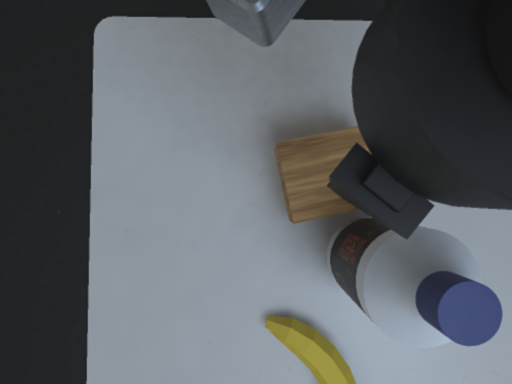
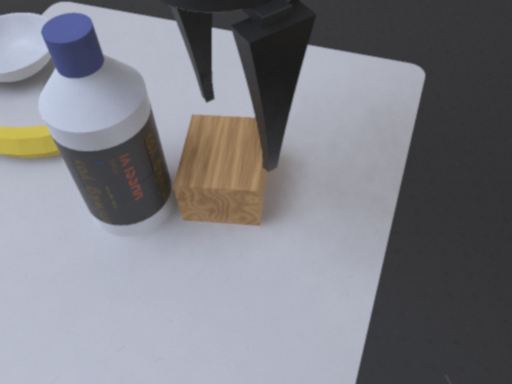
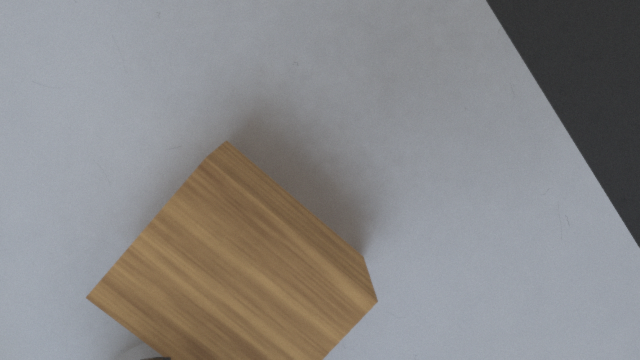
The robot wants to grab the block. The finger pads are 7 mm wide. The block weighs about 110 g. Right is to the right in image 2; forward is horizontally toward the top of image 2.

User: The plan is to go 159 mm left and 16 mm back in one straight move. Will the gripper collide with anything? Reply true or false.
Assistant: true
